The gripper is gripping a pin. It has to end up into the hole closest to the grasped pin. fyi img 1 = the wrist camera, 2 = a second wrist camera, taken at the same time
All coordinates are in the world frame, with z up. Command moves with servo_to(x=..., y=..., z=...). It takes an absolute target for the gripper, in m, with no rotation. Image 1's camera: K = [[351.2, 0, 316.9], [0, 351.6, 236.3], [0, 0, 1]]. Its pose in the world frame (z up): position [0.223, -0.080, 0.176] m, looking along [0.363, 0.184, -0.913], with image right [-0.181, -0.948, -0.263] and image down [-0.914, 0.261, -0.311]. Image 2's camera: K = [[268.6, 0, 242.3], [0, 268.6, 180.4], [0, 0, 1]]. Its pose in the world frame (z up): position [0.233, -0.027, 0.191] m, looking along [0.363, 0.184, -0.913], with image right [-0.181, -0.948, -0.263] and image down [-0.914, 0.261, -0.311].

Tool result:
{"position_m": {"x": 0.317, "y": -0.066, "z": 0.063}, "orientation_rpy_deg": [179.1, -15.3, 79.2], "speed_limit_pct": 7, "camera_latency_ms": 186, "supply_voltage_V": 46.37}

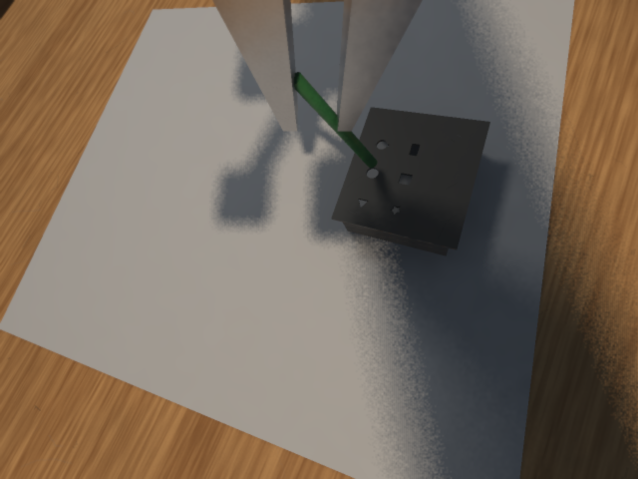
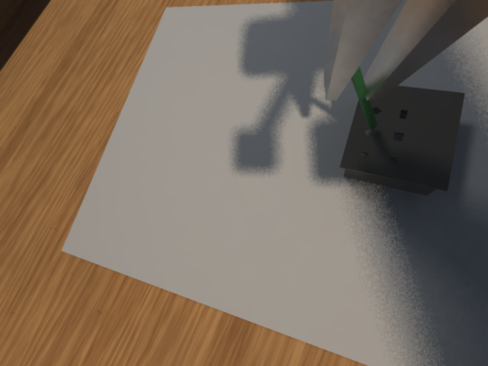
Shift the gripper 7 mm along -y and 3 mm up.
servo_to(x=0.317, y=-0.073, z=0.066)
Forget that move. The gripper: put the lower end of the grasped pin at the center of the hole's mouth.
servo_to(x=0.315, y=-0.065, z=0.057)
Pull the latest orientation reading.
[179.1, -15.3, 79.2]
